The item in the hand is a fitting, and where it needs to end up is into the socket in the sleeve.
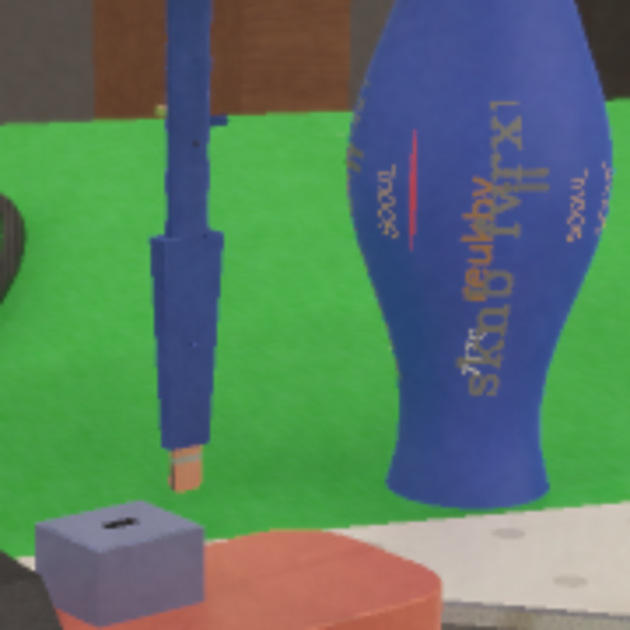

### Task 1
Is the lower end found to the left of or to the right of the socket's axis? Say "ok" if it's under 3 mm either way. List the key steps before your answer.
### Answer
Lower end at (184, 489), socket at (120, 523)
Gap along the axis ≈ 4.8 mm
Pushed straight in, it lands at (184, 523)
Its miss has a component of 64.3 px to the right
Scale that way ≈ 7.44 px/mm
Offset = 64.3 / 7.44 = 8.6 mm
Final answer: Right
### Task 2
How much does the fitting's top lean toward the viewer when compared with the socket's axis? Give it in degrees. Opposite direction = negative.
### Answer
0
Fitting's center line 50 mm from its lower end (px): (187, 120)
